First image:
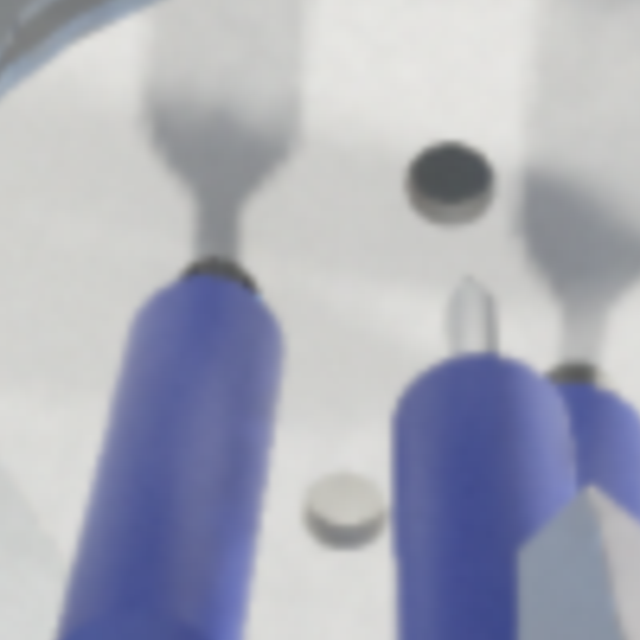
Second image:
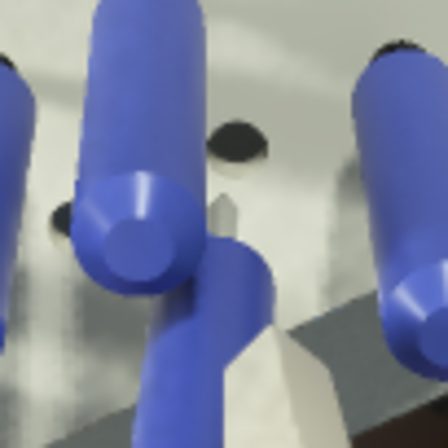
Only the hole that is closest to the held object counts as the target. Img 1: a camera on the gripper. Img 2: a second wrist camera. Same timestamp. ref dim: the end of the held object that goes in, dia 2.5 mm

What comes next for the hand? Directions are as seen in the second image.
Swing the held object's rear end 2° right, pivoting on its tip. Shift the held object 1 mm right and 1 mm to the far side. Then guide it straight in.
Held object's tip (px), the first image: (469, 278)
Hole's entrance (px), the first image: (450, 184)
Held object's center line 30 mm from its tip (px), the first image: (488, 566)
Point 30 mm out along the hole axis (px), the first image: (437, 428)
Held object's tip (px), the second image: (223, 195)
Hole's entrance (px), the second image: (236, 150)
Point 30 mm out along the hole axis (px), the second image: (243, 324)
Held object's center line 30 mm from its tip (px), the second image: (207, 375)
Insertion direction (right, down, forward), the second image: [-0.01, -0.45, 0.89]
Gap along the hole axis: 11 mm
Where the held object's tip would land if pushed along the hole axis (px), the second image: (222, 140)
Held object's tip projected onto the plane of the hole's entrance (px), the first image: (472, 200)
